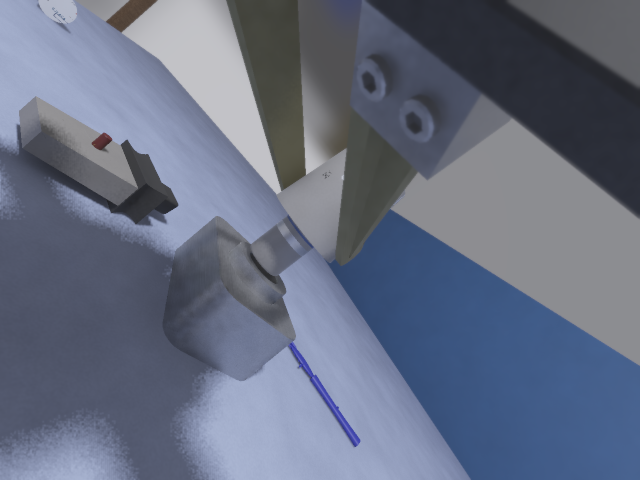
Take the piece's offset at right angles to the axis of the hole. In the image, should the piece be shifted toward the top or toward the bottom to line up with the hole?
Toward the bottom

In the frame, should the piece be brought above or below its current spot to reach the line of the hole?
Below

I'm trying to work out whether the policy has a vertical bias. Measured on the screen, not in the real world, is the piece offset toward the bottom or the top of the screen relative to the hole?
Top

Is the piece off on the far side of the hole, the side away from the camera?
No

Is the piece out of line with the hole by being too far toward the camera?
Yes

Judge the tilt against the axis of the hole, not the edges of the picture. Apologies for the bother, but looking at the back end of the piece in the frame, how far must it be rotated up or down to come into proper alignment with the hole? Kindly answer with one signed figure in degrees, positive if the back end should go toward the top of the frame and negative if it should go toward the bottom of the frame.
+2°

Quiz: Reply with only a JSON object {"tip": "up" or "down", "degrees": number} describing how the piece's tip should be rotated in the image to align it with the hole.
{"tip": "down", "degrees": 2}
